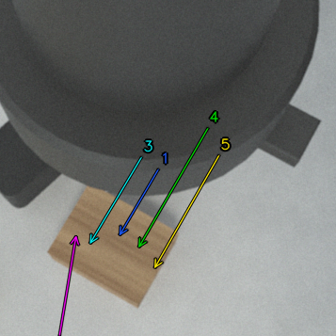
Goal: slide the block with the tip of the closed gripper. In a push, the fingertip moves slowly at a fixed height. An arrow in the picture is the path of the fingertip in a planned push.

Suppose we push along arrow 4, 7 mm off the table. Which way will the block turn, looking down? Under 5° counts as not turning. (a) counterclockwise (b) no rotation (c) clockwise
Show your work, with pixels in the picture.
The push goes from (207, 128) to (139, 246).
In the picture, it goes mostly down.
The center of mass is at (114, 246).
The push's line passes right of the center of mass.
Pushing down, right of the center of mass, turns it clockwise.
Answer: c
